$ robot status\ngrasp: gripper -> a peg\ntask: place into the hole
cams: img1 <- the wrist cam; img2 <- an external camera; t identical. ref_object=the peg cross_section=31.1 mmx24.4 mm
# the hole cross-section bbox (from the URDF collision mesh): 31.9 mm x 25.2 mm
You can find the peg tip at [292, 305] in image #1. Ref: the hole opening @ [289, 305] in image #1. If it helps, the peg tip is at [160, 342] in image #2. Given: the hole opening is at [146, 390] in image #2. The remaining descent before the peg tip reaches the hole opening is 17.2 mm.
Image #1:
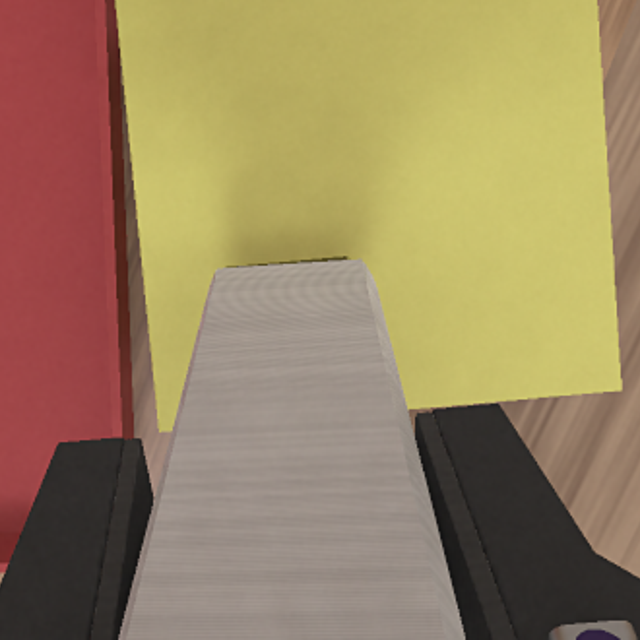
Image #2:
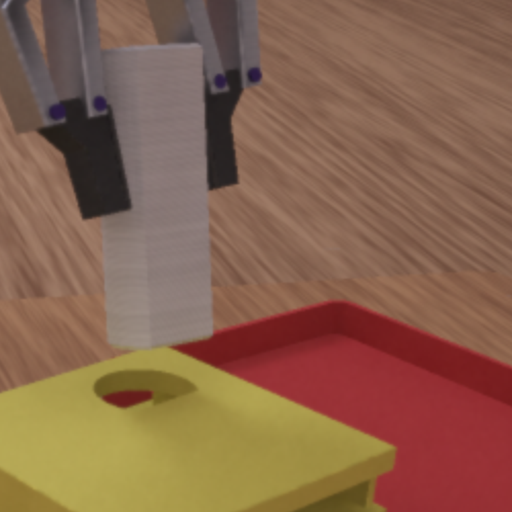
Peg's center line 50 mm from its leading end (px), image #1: [291, 525]
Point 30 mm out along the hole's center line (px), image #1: [299, 351]
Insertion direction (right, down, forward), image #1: [0.00, -0.06, 1.00]
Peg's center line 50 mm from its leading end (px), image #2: [153, 170]
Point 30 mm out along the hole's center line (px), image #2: [153, 297]
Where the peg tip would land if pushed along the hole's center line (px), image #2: [156, 395]
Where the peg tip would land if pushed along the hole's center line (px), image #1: [287, 284]
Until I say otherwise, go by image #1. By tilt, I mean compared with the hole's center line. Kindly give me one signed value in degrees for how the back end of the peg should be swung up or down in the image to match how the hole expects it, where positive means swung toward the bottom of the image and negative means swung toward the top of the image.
-15°
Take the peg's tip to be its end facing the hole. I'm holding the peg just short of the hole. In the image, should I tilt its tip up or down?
Down
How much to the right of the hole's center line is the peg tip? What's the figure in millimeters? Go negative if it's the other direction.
-0.4
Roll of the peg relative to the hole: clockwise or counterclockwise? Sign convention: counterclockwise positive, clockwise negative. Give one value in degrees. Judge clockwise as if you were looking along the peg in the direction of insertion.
0
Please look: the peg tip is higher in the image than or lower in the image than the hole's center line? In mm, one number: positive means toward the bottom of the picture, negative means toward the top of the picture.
-4.4
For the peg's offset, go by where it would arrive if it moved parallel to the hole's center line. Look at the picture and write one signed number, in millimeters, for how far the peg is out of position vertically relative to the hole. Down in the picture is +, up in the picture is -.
-4.4 mm
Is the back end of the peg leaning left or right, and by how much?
Left, 3°
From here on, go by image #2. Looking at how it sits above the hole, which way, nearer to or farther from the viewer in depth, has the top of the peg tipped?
Away from the viewer
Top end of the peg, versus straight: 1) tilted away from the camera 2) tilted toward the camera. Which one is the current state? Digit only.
1
